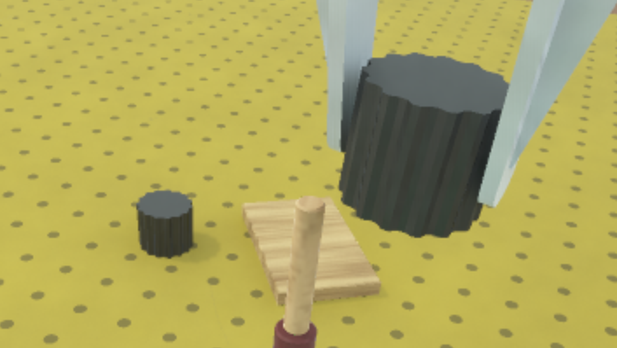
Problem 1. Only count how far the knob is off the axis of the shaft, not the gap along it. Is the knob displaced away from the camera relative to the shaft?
No

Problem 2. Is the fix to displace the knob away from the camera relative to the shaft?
Yes

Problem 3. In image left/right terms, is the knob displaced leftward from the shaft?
No

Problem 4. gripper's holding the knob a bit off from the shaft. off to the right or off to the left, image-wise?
to the right

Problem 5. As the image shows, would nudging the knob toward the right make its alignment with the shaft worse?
Yes

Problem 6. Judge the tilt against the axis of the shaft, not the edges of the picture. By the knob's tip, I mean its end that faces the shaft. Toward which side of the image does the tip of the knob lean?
Left

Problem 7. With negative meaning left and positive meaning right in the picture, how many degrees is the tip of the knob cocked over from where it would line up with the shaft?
-3°
